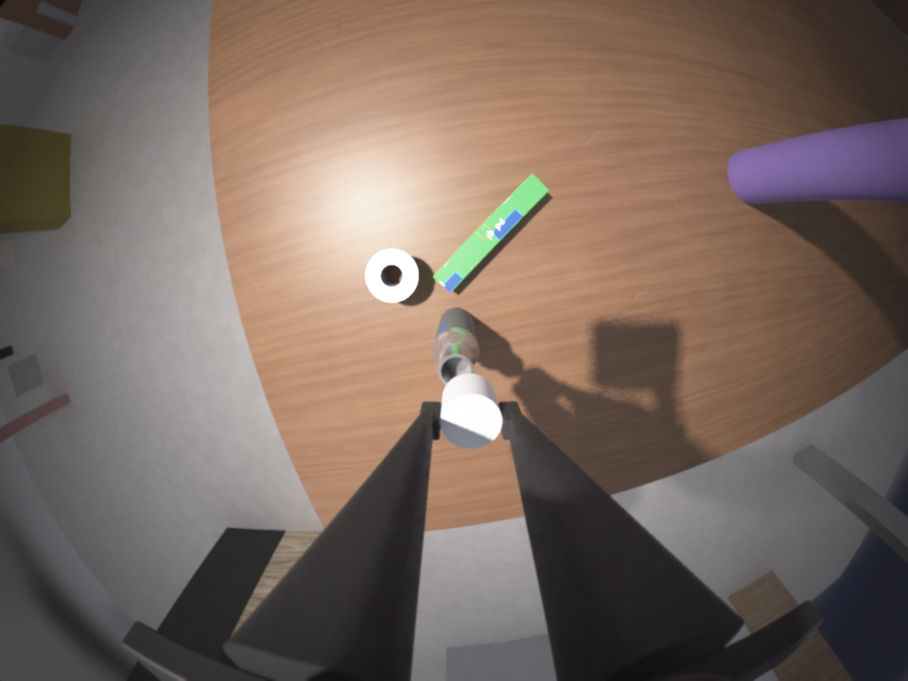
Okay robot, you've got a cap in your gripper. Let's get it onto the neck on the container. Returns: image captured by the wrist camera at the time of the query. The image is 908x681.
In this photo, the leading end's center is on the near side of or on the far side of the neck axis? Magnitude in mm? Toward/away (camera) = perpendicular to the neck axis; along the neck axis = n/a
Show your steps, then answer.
Leading end at (469, 398), neck at (455, 371)
Gap along the axis ≈ 21.6 mm
Pushed straight on, it lands at (467, 378)
Its miss has a component of 6.8 px to the far side
Scale that way ≈ 2.16 px/mm
Offset = 6.8 / 2.16 = 3.1 mm
Answer: 3.1 mm to the far side

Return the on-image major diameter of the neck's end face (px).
36

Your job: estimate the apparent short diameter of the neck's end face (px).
34

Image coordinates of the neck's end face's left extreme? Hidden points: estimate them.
(437, 372)

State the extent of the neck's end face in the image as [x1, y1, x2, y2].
[437, 354, 474, 388]

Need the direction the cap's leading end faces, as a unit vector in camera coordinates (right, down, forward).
[0.00, -0.26, 0.97]

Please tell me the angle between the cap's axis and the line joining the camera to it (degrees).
24

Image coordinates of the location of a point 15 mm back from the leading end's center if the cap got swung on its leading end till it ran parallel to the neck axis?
(470, 415)

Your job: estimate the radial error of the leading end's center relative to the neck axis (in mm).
5.8
